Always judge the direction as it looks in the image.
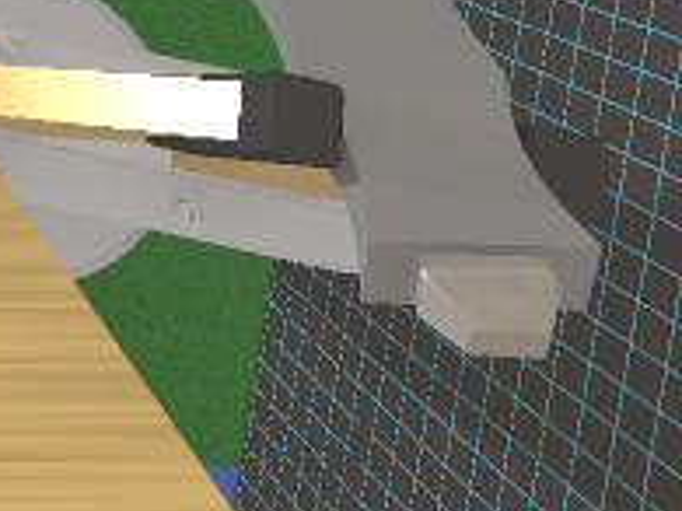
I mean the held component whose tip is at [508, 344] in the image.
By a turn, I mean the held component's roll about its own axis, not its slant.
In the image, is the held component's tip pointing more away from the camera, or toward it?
Toward

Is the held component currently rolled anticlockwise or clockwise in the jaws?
Anticlockwise
